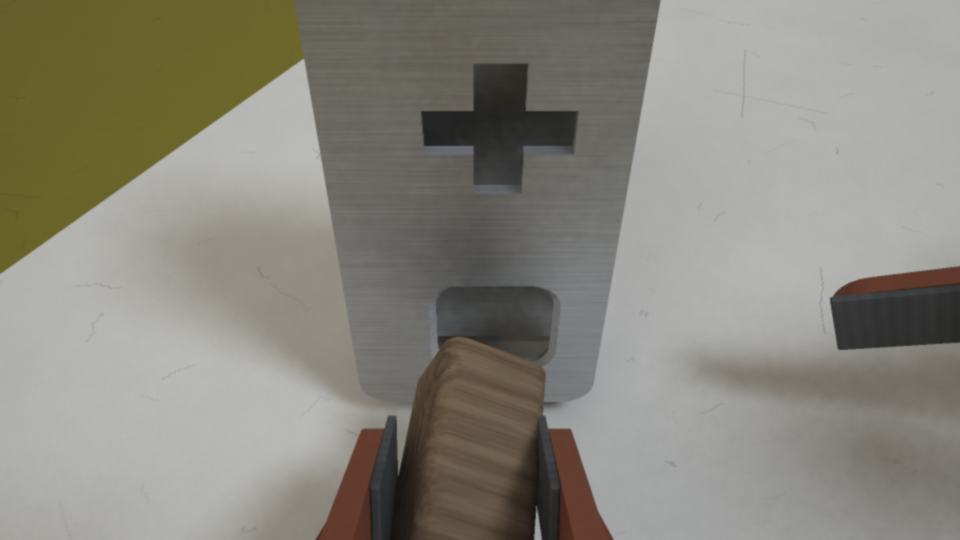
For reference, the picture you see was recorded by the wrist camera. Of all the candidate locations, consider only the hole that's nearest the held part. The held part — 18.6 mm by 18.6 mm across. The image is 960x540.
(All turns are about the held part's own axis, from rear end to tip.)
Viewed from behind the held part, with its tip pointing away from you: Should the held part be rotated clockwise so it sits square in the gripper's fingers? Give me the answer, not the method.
No
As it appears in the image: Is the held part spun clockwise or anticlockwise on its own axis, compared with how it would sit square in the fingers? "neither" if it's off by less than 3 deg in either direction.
Clockwise
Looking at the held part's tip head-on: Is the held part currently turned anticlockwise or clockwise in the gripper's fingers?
Anticlockwise
